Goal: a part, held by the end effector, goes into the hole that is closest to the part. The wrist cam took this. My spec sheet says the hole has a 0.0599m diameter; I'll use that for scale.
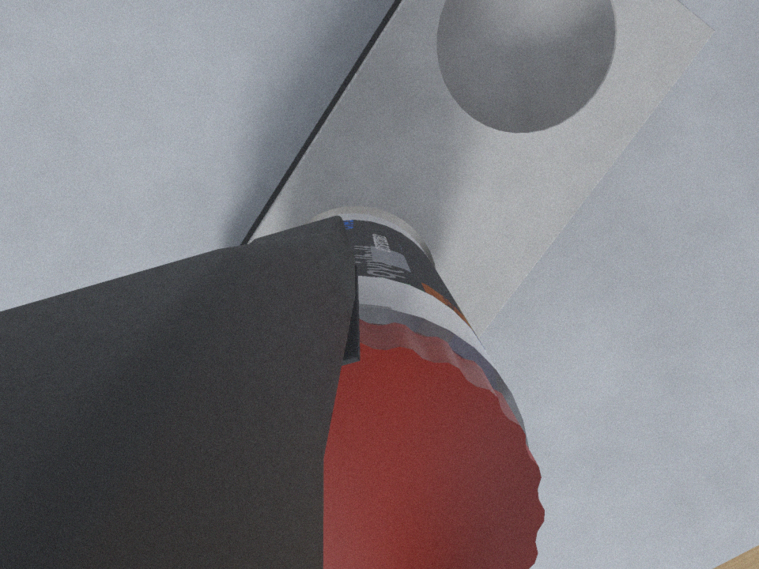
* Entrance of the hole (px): (355,286)
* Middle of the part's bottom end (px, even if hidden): (353,296)
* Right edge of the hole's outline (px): (437,285)
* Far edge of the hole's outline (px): (356,360)
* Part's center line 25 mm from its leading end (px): (353,316)
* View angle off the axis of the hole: 19°
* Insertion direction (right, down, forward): [-0.04, -0.31, 0.95]
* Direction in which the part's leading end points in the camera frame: [-0.04, -0.22, 0.97]
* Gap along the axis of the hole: 14.5 mm
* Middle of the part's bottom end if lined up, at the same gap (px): (356,299)
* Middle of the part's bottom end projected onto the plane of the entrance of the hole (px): (353,283)
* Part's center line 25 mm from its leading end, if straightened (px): (353,323)
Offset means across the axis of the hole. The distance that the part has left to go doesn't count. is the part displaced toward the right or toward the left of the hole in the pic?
toward the left
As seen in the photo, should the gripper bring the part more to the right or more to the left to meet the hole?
It should bring it more to the right.
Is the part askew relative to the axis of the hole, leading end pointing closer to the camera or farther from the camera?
Farther
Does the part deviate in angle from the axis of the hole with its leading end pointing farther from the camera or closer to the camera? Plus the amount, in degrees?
5° farther
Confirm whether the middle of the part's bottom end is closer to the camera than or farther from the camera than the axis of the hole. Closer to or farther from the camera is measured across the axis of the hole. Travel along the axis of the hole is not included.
Closer
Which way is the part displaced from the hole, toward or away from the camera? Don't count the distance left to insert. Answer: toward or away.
toward
